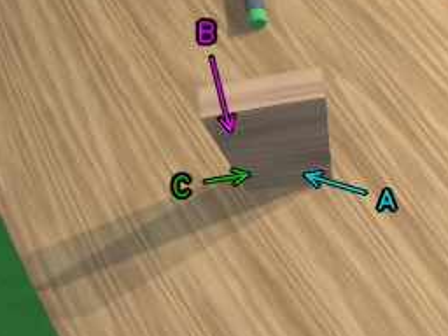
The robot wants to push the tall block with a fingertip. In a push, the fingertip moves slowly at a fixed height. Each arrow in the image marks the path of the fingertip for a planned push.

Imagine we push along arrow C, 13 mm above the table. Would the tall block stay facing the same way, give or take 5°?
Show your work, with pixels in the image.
The push goes from (205, 181) to (247, 174).
In the image, it goes mostly right.
The center of mass is at (276, 140). Projected to the push's height, it's at (286, 168).
The push's line passes through the center of mass.
Pushing right, through the center of mass, slides it with almost no turn.
Answer: Yes.
